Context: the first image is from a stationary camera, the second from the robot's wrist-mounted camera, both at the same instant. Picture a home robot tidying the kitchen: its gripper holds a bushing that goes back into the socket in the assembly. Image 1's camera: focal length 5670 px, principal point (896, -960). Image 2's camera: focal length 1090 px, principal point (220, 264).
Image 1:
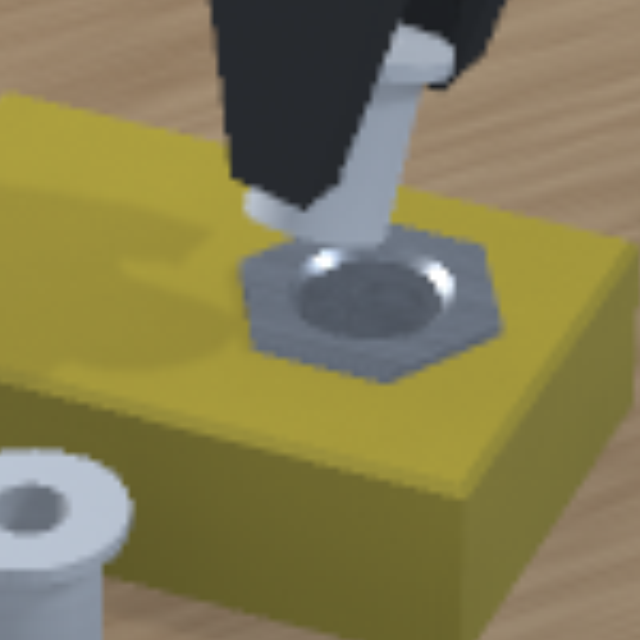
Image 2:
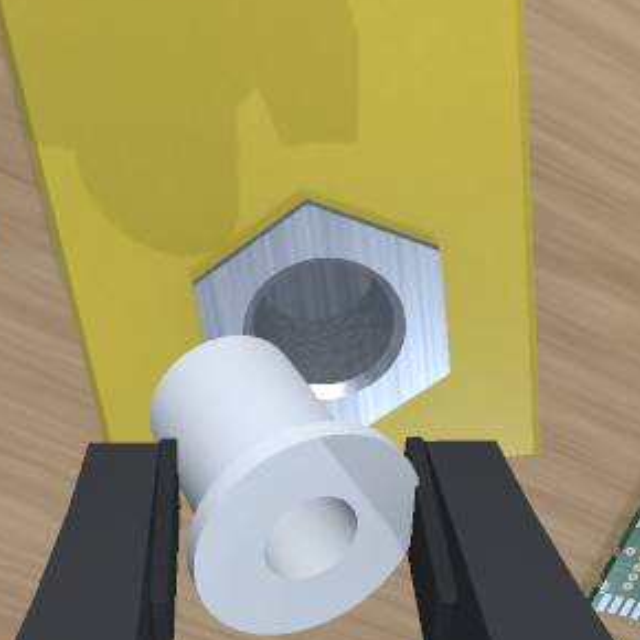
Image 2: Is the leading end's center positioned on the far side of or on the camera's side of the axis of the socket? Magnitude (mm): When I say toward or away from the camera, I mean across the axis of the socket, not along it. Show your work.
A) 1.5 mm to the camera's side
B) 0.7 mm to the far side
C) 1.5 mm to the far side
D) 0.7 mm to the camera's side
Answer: Image 2: leading end at (223, 403), socket at (324, 330)
Image 1: leading end at (315, 221), socket at (370, 291)
Let g be the gap along the axis, d the offset away from image 2's camera, and s the offset to the right in image 2
s ≈ -11.6 mm
In image 2 it looks 5.7 mm out along the axis: 0.51 g + 0.86 d + 0.08 s = 5.7
In image 1 it looks 7.5 mm out along the axis: 0.83 g - 0.24 d + 0.5 s = 7.5
Solving: g = 15.6 mm, d = -1.5 mm
=> A
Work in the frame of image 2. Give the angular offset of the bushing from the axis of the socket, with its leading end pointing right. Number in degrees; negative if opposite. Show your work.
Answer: Leading end at (223, 403)
20 mm back along its center line: (303, 526)
If it were straight, that would be at (223, 532)
The difference has a component of 79.5 px right
At about 11.42 px/mm, that's 79.5 / 11.42 = 7.0 mm
Its rear end leans asin(7.0 / 20) = 20° that way, so its leading end points left
=> -20
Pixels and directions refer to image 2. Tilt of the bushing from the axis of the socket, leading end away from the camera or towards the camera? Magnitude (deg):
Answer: Towards, 3°
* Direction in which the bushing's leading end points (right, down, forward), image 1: [-0.24, 0.97, 0.04]
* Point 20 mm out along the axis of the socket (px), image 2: (341, 431)
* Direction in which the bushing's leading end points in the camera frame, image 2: [-0.35, -0.44, 0.83]
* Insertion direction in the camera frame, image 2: [0.00, -0.45, 0.89]
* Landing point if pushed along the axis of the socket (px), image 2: (223, 328)
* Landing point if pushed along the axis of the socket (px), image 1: (311, 340)
